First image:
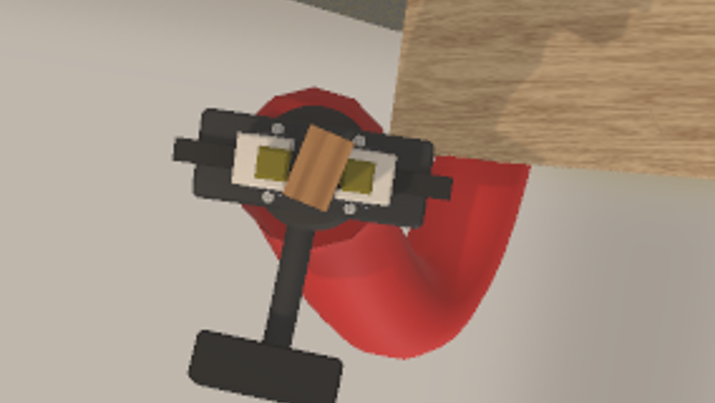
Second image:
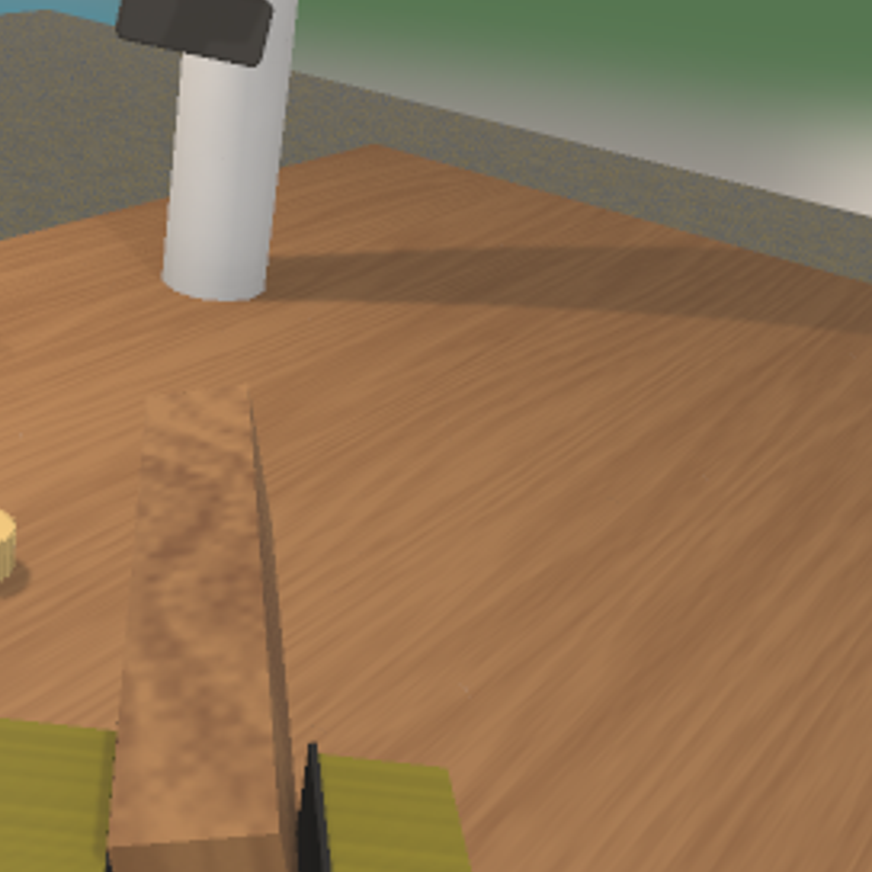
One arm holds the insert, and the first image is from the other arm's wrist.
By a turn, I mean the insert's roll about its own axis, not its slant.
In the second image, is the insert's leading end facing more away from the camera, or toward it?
away
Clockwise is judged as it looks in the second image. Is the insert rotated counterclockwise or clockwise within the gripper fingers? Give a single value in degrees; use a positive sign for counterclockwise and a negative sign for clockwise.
14.5
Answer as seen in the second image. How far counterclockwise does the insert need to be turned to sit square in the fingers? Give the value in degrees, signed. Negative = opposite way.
-14.5
